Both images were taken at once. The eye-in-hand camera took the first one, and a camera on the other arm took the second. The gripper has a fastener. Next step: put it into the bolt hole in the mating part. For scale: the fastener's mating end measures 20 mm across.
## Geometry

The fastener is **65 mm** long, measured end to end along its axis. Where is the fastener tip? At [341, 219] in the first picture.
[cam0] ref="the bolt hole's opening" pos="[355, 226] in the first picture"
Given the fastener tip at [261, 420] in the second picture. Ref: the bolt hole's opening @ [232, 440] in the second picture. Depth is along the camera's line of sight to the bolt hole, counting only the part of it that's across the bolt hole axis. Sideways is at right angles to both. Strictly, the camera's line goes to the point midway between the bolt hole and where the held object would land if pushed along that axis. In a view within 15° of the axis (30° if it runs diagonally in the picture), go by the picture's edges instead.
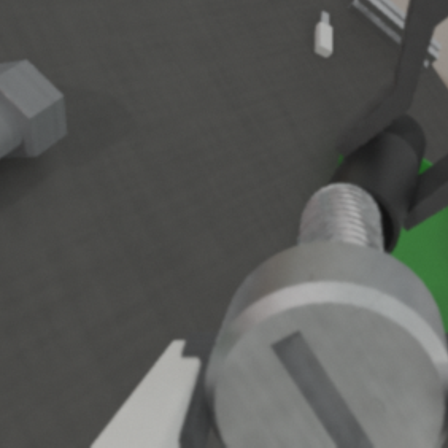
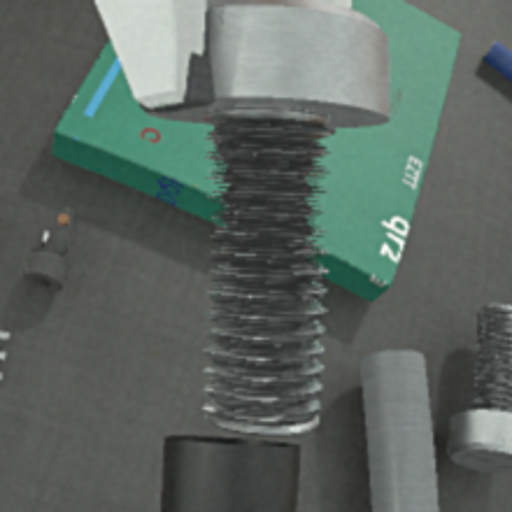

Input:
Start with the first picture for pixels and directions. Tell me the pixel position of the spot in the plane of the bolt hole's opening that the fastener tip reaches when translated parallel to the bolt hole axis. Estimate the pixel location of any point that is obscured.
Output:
[345, 211]
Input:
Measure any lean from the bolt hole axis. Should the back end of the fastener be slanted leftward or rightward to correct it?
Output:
It should be slanted leftward.
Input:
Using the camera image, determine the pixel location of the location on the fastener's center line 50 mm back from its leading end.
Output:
[333, 342]
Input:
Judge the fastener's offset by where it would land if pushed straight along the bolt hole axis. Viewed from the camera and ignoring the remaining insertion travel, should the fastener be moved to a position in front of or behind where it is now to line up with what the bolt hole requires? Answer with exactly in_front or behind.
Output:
behind
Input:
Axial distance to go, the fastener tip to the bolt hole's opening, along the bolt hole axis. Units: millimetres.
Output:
3.7 mm
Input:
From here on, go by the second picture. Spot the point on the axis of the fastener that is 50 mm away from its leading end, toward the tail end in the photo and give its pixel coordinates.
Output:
[267, 116]
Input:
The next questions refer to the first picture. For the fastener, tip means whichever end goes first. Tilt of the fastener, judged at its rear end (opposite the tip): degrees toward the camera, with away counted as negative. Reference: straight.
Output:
10°
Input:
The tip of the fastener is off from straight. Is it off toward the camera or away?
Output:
away
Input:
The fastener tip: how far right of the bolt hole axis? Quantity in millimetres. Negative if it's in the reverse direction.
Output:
-3.9
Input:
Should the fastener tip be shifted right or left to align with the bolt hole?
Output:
right
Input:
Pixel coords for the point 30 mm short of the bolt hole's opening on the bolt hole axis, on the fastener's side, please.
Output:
[323, 299]
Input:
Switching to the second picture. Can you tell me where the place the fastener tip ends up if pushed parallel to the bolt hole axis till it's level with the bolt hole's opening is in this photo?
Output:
[260, 442]
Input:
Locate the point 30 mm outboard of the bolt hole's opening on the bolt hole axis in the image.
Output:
[240, 263]
